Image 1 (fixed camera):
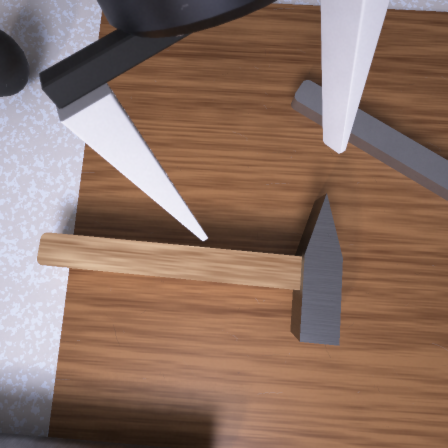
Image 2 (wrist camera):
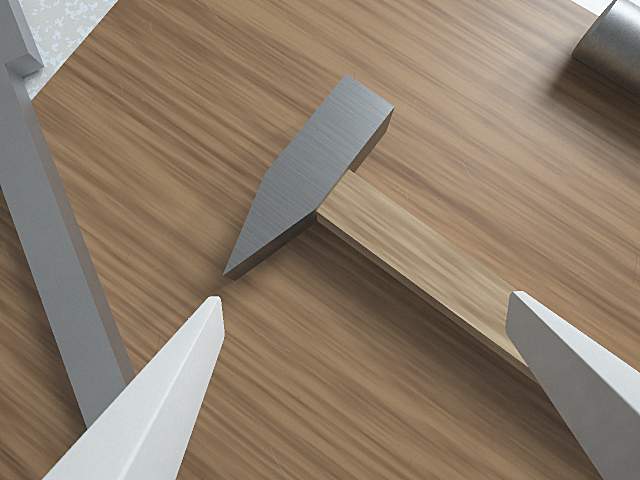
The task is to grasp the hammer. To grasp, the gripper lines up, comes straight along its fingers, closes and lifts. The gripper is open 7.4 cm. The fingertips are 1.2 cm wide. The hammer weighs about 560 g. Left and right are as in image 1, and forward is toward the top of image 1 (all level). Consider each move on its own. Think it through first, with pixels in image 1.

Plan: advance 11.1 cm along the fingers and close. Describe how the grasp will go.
Open fingertips: (249, 300) and (325, 250)
Their height above the table: 0.2 cm
Way in: a finger hits the hammer at (322, 226).
Answer: A finger hits the hammer on the way in.

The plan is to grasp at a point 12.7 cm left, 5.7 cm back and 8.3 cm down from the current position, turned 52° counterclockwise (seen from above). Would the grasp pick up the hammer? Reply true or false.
Open fingertips: (75, 341) and (91, 241)
Their height above the table: 1.6 cm
Way in: a finger hits the hammer at (78, 237).
Answer: false
